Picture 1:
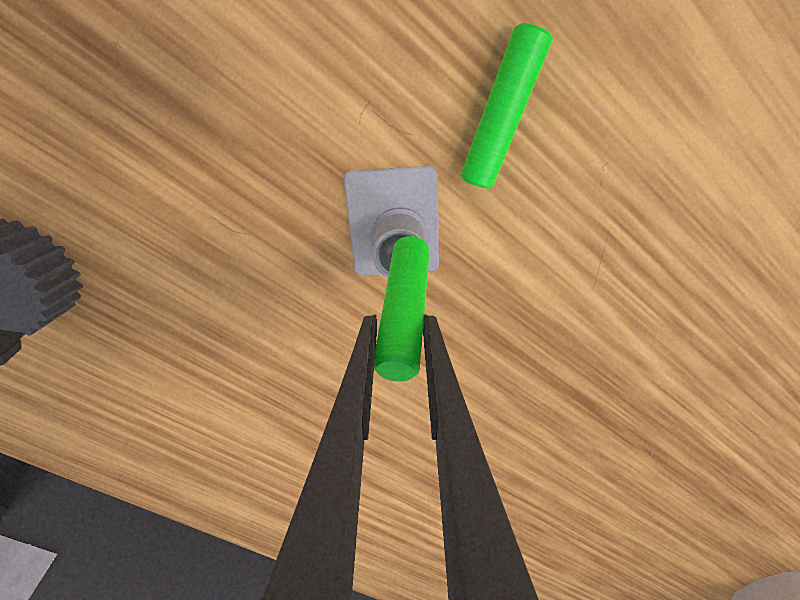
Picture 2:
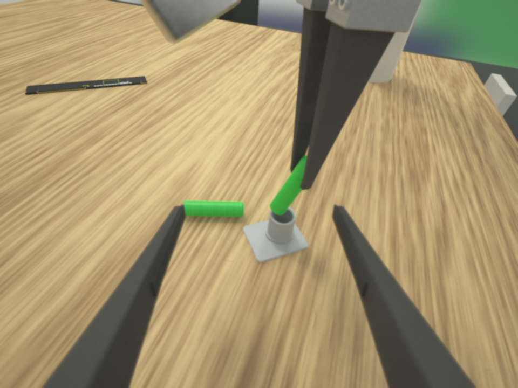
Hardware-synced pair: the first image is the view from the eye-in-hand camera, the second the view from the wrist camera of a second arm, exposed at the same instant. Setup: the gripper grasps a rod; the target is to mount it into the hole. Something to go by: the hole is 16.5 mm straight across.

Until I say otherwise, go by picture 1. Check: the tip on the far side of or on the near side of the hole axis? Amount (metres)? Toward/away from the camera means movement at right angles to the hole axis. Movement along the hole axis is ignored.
0.004 m to the near side
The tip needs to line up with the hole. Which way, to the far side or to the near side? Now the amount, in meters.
0.004 m to the far side
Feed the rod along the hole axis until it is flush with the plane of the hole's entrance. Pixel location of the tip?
[411, 245]
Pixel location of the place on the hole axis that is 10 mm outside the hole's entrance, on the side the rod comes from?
[399, 266]
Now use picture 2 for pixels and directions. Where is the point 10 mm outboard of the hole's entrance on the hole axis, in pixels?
[284, 206]
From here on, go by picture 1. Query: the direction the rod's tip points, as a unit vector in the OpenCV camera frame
[0.11, -0.75, 0.65]
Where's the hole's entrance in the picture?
[399, 256]
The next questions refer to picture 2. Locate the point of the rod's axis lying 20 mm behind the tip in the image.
[288, 192]
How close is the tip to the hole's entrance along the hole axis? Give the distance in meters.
0.003 m
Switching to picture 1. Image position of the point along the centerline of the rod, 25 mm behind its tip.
[405, 298]
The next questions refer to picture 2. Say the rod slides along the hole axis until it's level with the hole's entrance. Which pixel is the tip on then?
[276, 211]
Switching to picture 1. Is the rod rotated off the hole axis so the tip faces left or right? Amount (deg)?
7 degrees right
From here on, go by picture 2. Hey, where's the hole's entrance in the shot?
[282, 214]
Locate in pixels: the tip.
[276, 209]
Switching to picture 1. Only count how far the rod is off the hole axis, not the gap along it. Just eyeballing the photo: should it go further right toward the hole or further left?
It should go further left.
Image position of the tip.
[411, 248]
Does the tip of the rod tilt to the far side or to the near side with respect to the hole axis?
near side
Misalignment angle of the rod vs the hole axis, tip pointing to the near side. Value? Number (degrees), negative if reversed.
+20
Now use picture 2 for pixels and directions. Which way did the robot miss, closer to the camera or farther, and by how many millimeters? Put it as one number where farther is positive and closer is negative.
+2 mm
